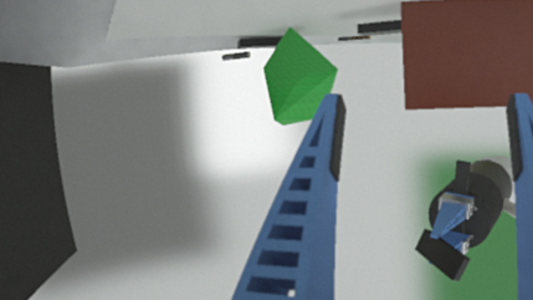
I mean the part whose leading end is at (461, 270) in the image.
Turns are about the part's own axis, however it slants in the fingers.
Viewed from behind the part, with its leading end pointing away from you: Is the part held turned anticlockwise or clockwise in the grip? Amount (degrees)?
Anticlockwise, 26.1 deg
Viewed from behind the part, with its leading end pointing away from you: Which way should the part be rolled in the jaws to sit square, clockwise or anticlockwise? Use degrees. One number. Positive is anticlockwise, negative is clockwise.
-26.1
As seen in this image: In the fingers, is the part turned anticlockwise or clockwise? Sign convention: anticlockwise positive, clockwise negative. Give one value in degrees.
-26.1
